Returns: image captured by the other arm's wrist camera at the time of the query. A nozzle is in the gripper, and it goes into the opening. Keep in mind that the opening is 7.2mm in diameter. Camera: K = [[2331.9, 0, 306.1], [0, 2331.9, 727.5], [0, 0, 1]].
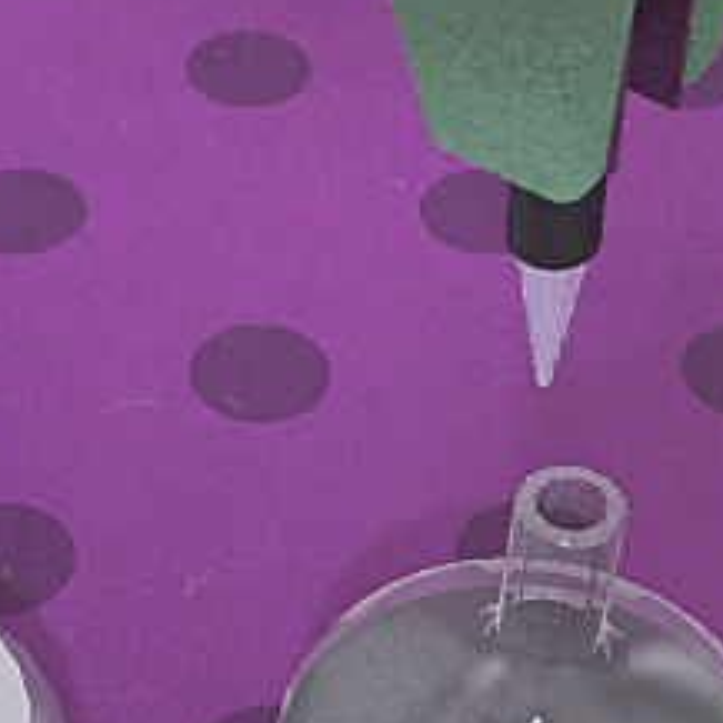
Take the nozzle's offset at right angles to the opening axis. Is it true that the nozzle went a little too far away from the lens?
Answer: Yes

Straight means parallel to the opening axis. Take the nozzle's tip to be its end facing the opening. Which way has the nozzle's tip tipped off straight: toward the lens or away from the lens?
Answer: Away from the lens, by 4°.

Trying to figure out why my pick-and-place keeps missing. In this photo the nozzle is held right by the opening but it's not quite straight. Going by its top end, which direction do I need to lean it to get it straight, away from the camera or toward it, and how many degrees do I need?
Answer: Away from the camera, 4°

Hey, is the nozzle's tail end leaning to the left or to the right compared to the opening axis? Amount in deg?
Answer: 3° left

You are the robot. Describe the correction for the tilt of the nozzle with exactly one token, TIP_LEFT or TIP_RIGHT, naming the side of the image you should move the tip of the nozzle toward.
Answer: TIP_LEFT

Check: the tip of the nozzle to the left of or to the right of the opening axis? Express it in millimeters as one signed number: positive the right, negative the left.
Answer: -4.5

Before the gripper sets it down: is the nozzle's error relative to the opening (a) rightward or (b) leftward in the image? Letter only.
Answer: b

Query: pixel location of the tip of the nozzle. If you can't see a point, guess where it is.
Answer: [543, 381]

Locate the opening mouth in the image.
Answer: [571, 503]

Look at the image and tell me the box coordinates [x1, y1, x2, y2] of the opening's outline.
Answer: [534, 477, 608, 530]

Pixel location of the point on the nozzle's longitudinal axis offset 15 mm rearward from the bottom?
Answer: [551, 263]

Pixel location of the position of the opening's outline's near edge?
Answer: [567, 530]

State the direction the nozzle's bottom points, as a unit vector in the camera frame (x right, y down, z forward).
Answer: [0.03, 0.57, 0.82]

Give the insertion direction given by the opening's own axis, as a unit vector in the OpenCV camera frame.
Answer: [-0.03, 0.62, 0.79]

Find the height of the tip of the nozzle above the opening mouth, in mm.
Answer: 13.5

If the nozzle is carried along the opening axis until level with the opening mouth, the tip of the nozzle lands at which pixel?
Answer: [527, 482]
